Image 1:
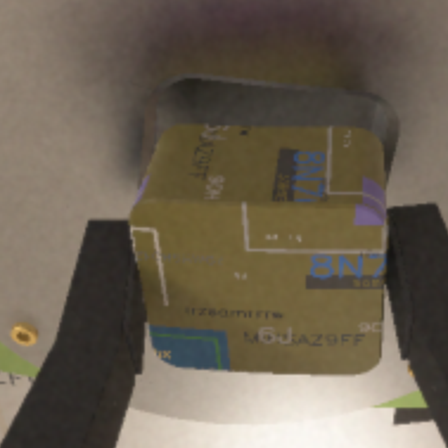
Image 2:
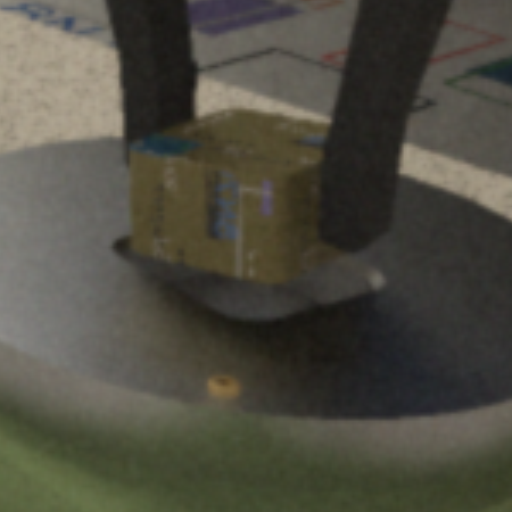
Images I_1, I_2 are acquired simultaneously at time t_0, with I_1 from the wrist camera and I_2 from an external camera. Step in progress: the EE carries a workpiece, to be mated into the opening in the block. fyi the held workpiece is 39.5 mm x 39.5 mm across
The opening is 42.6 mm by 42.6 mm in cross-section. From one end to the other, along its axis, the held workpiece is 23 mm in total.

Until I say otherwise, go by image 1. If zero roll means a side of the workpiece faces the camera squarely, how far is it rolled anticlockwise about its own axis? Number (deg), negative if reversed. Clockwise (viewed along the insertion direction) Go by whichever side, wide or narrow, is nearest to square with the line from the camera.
8.7

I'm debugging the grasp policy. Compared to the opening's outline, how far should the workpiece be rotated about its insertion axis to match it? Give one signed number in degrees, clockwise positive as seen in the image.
10.3°

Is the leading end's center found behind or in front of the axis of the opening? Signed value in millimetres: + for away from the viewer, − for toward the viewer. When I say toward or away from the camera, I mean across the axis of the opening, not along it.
2

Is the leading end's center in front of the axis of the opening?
no
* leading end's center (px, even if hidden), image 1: (273, 214)
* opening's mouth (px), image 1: (263, 190)
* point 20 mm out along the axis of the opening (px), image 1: (267, 256)
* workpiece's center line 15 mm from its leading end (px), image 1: (265, 267)
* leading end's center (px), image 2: (252, 243)
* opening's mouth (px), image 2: (248, 262)
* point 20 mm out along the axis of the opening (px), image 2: (260, 175)
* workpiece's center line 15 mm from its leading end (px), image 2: (253, 175)
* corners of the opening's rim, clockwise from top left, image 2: (107, 244), (250, 211), (388, 280), (245, 320)
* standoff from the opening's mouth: 5 mm
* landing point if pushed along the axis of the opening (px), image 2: (248, 267)
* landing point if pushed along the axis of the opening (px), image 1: (271, 197)

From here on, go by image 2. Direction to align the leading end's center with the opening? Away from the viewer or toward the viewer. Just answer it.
away
